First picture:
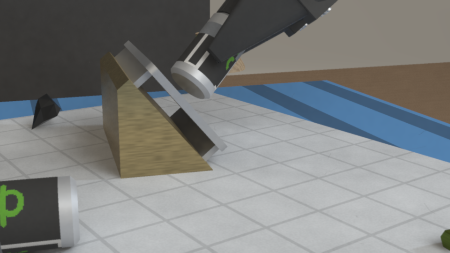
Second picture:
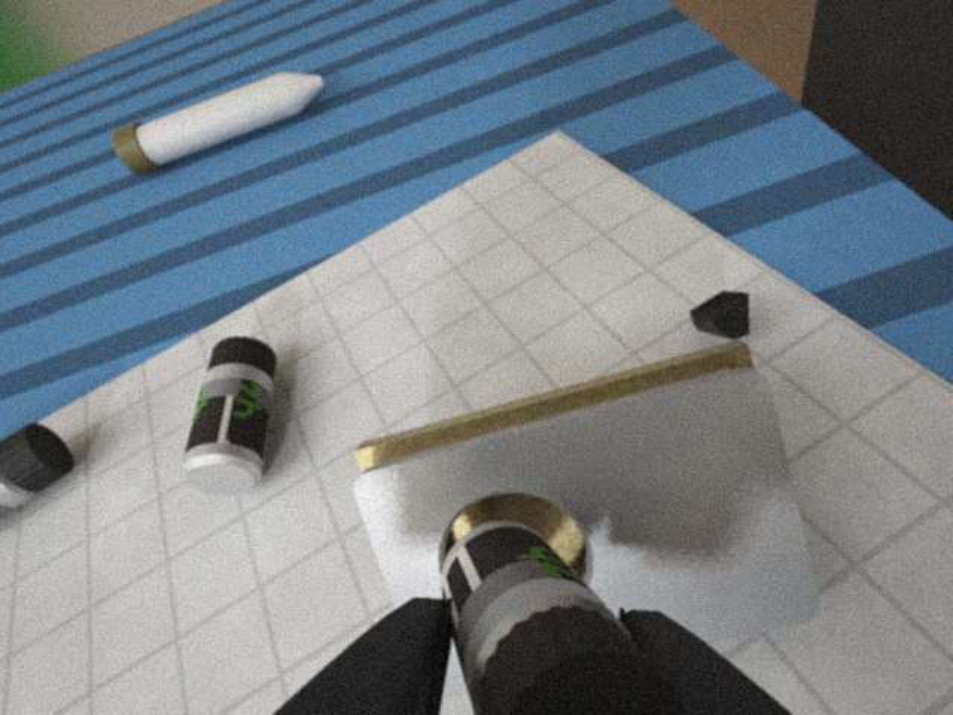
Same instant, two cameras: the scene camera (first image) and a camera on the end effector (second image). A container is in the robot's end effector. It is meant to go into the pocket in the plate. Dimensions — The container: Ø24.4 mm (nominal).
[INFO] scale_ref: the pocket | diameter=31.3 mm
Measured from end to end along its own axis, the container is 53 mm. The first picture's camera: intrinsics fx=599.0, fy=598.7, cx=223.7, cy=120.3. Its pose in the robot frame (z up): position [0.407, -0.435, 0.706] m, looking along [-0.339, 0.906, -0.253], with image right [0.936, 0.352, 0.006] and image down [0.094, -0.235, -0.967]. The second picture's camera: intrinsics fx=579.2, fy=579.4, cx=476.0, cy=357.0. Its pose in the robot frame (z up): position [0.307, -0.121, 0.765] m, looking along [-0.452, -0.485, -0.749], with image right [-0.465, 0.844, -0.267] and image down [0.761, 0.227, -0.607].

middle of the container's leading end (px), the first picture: [188, 86]
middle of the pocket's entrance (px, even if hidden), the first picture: [179, 94]
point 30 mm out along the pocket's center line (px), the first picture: [223, 55]
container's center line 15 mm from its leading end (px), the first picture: [205, 63]
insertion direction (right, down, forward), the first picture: [-0.74, 0.67, -0.04]
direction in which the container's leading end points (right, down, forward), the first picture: [-0.57, 0.78, -0.27]
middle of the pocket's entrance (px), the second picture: [515, 563]
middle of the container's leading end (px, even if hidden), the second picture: [497, 577]
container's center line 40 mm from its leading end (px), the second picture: [559, 686]
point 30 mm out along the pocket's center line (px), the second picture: [513, 659]
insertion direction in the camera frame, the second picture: [0.07, -0.18, 0.98]
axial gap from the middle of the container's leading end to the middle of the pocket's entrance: 5.9 mm
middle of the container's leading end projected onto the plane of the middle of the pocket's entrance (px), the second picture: [498, 562]
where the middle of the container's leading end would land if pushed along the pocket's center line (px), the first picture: [179, 94]
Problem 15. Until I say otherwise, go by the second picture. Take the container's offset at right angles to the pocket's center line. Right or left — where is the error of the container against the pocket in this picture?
Left
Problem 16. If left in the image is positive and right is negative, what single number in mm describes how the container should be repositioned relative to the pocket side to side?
-3.5 mm
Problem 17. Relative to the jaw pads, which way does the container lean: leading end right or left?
left
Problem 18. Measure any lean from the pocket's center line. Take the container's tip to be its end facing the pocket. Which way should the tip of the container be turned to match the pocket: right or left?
Right
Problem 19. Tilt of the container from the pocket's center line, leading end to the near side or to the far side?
far side
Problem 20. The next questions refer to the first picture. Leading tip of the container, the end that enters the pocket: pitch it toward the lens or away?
Away
